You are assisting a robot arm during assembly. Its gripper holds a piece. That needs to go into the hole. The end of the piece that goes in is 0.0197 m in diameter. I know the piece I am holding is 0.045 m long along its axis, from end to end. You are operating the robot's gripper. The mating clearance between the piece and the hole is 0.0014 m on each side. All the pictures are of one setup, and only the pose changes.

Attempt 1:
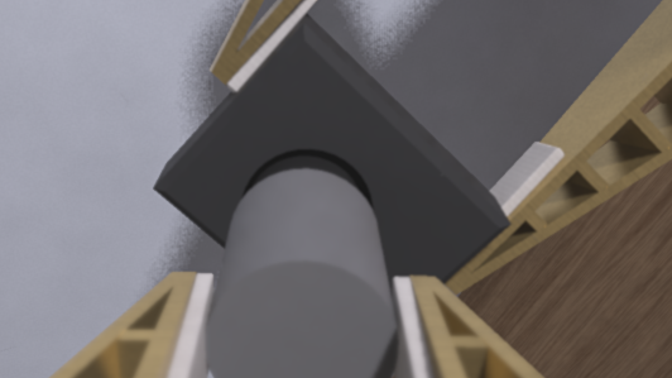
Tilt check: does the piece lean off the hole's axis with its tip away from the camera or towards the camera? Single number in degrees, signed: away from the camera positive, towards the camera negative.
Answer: -1
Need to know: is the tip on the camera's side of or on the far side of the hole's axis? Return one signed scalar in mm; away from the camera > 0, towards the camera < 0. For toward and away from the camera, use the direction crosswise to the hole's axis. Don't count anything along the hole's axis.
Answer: -0.6
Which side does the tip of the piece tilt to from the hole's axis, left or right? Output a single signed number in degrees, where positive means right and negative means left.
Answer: 0
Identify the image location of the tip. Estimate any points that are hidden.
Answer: [304, 210]
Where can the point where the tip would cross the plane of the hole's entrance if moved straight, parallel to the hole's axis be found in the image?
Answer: [304, 209]

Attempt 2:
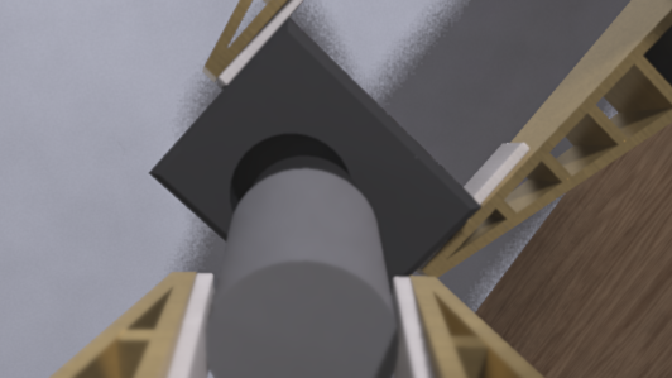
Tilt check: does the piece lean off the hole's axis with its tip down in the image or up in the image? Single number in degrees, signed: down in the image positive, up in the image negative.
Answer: -8
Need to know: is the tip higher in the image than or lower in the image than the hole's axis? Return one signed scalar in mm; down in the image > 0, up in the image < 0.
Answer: 0.1
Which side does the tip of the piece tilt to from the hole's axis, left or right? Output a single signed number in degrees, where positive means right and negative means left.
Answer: 1
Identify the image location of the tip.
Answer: [304, 210]
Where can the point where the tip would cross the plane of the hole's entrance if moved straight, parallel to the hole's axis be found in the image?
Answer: [304, 195]

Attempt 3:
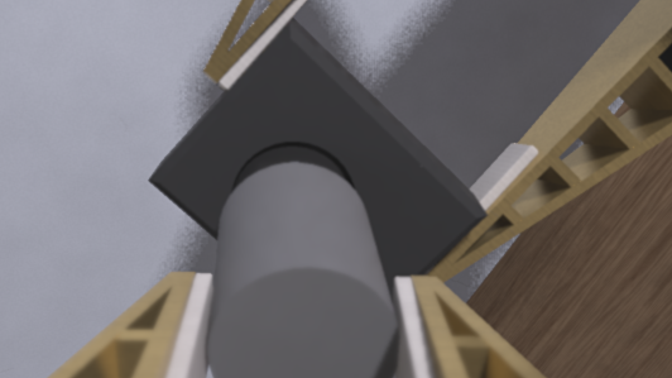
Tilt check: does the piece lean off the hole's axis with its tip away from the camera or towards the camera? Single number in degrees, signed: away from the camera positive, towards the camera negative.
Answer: -7
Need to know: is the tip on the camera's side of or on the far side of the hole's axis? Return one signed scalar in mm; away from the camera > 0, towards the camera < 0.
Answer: -3.0
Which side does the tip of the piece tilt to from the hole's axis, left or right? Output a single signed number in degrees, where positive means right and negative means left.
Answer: -4
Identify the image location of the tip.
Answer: [290, 200]
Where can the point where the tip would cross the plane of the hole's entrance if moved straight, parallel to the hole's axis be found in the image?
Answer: [291, 187]

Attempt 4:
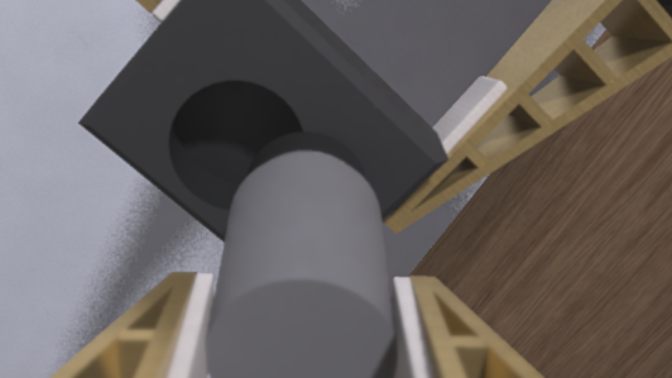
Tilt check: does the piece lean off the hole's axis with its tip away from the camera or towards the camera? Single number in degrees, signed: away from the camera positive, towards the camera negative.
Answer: -6
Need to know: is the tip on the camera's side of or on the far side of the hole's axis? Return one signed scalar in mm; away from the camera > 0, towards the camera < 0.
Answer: 4.5
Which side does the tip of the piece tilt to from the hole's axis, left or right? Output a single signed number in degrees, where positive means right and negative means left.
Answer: 0
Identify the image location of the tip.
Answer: [306, 184]
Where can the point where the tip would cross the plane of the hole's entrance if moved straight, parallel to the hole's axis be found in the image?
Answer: [306, 181]

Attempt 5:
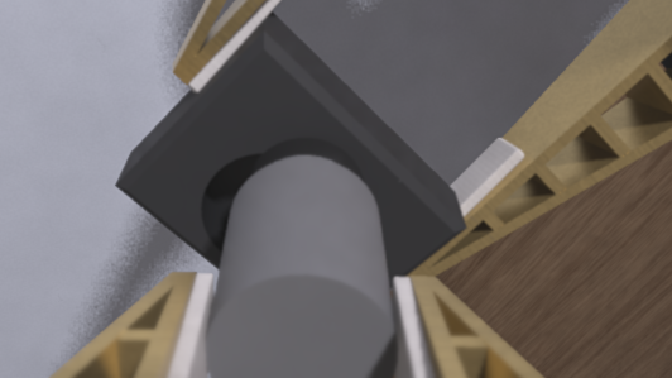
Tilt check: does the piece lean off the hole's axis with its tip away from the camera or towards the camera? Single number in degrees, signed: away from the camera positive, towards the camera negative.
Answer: 0
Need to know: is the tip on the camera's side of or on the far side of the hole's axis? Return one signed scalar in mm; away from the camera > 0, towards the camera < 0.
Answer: -5.9
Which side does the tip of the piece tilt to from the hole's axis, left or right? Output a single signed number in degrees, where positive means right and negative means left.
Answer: 0
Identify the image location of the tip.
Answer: [305, 190]
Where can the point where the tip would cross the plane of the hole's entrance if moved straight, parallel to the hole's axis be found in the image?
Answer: [305, 185]

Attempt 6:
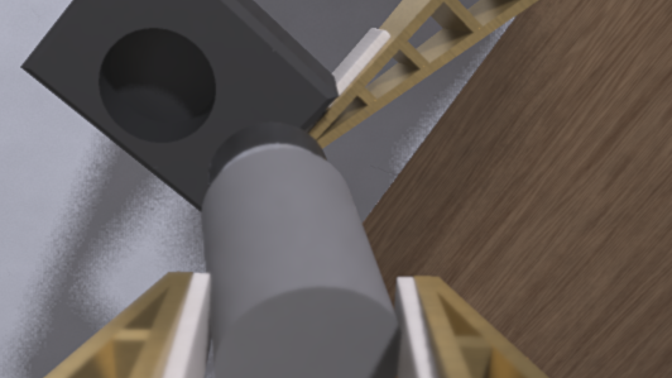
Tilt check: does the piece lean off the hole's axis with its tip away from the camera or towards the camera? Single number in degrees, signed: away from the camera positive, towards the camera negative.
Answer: -7
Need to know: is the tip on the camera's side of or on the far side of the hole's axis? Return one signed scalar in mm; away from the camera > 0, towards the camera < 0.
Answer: 0.6
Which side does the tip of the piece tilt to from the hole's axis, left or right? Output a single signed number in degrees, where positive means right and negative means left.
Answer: -9
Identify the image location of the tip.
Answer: [268, 174]
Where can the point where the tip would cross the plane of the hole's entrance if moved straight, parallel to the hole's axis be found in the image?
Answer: [269, 117]

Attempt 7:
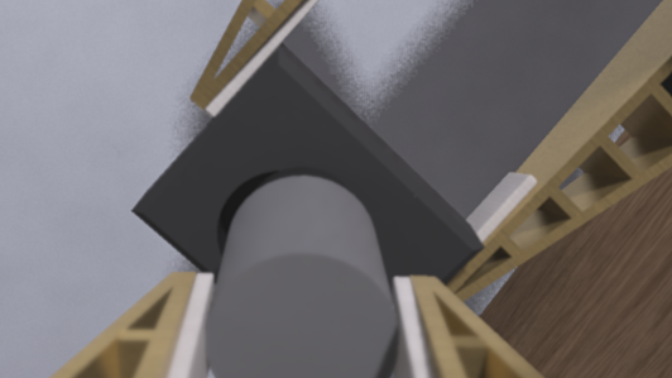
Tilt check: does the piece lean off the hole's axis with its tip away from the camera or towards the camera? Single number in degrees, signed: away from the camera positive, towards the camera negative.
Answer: -3
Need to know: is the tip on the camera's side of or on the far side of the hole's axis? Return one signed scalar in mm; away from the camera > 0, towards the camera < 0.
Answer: -2.8
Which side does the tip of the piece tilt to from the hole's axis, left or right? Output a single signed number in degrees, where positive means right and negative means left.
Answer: -1
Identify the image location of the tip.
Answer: [301, 221]
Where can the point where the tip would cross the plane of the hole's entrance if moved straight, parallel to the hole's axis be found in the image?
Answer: [301, 220]

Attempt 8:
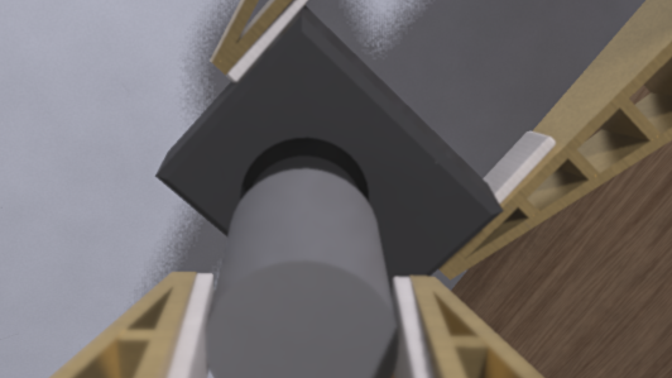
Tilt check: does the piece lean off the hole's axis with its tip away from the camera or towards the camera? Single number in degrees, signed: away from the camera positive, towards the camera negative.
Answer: 0
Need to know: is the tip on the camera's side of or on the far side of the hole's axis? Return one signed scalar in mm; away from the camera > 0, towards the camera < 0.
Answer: 0.0
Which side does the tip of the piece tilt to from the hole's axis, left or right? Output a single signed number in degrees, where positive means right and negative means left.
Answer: 0
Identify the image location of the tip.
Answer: [304, 210]
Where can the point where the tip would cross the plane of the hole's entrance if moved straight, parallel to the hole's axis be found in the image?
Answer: [304, 199]
